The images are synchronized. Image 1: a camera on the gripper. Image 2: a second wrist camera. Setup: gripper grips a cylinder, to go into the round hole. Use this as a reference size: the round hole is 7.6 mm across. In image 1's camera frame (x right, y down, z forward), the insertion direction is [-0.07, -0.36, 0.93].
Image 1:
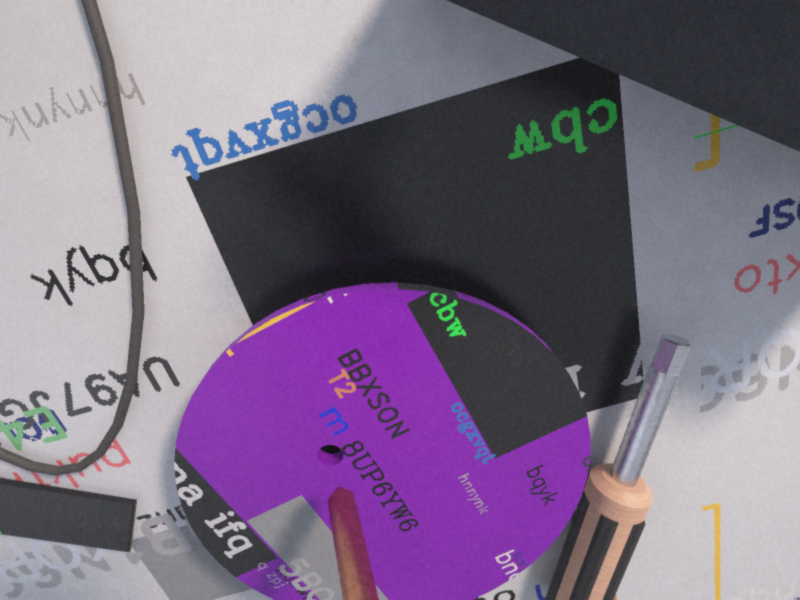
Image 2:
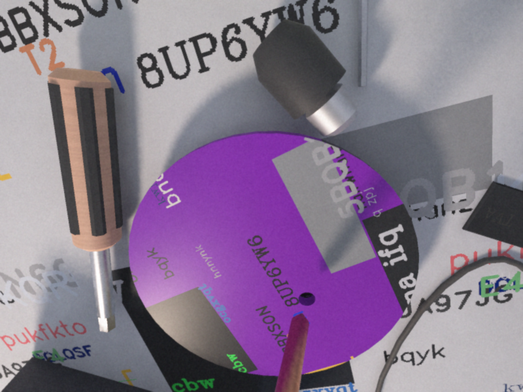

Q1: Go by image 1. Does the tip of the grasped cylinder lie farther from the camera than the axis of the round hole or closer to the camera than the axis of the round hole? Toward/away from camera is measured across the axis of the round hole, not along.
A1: farther
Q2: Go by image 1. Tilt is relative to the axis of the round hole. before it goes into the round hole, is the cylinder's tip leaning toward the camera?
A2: no
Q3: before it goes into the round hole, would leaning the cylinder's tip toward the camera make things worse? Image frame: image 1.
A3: no
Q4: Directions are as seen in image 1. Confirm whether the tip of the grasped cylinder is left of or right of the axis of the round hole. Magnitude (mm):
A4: 3.3 mm right
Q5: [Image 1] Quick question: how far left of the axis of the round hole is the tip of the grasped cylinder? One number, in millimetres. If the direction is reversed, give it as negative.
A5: -3.3
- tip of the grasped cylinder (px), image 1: [338, 488]
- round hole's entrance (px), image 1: [330, 455]
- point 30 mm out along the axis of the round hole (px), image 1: [320, 546]
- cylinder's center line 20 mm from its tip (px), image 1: [351, 551]
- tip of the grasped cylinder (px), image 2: [301, 314]
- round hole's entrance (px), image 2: [306, 299]
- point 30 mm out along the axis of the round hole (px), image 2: [313, 359]
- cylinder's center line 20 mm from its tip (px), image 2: [293, 357]
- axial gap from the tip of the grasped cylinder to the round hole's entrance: 11.1 mm
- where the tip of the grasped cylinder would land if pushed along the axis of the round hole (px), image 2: [300, 295]
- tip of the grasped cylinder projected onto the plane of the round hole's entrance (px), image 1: [341, 459]
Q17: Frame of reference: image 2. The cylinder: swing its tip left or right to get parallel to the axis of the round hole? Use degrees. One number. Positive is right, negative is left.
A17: -12
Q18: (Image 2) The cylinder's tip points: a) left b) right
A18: b
